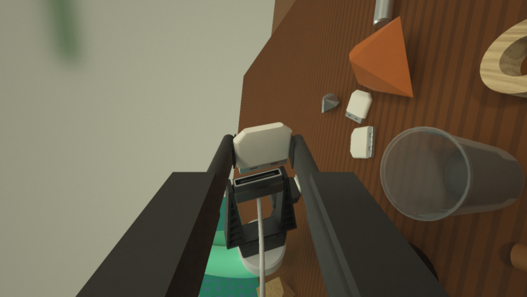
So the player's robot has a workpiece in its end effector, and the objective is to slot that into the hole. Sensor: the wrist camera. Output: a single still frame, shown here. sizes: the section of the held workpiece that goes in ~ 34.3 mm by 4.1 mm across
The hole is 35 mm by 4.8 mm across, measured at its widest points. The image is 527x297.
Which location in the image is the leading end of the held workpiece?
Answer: [263, 166]
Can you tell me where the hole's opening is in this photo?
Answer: [257, 177]
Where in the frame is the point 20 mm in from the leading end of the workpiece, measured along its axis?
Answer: [263, 146]
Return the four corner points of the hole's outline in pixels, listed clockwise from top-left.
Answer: [234, 180], [278, 169], [280, 174], [236, 185]
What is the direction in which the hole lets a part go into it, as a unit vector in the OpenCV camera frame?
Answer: [0.01, 0.65, 0.76]
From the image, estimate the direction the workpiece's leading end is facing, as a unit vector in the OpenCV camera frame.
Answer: [0.00, 0.71, 0.70]
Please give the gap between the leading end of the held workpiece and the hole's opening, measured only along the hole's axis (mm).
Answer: 15 mm
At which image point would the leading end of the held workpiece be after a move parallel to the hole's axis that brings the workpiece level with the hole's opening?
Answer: [263, 178]
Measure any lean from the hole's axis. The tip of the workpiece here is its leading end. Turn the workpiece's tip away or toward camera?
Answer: away
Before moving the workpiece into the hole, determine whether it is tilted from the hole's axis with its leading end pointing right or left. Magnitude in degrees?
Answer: left, 1°
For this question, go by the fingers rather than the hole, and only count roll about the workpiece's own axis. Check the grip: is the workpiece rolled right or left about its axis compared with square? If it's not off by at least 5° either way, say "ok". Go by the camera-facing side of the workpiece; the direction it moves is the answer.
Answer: right
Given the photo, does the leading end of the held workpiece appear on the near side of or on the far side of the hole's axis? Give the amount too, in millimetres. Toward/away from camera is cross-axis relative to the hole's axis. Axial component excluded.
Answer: near side, 1 mm
